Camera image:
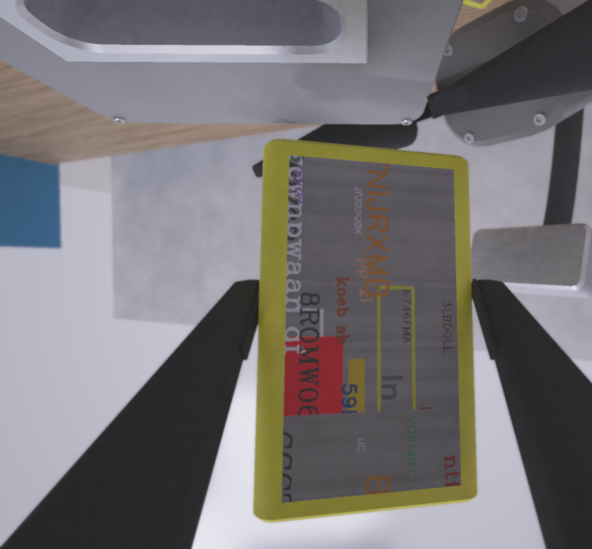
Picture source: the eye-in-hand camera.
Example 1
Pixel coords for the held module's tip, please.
[369, 155]
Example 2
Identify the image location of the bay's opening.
[190, 28]
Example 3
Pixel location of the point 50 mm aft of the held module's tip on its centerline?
[369, 324]
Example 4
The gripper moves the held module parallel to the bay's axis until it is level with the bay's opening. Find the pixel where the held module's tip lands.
[370, 92]
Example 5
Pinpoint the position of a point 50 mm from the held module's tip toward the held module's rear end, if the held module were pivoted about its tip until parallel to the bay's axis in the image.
[368, 322]
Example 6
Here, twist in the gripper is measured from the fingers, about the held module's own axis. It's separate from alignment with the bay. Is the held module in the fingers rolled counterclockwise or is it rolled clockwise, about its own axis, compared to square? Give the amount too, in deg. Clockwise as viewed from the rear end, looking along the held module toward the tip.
clockwise, 12°
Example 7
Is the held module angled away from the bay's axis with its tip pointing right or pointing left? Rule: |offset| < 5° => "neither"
neither
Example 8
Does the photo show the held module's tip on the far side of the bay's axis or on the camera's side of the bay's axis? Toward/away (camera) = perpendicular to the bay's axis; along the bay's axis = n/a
far side
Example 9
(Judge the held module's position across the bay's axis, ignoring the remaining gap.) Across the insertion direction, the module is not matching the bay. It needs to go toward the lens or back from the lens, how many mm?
Toward the lens, 23.4 mm.
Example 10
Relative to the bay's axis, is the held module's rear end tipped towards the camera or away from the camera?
towards
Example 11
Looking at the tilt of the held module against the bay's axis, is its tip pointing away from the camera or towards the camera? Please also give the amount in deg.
away, 8°
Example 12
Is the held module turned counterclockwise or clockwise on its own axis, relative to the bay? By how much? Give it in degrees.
clockwise, 12°
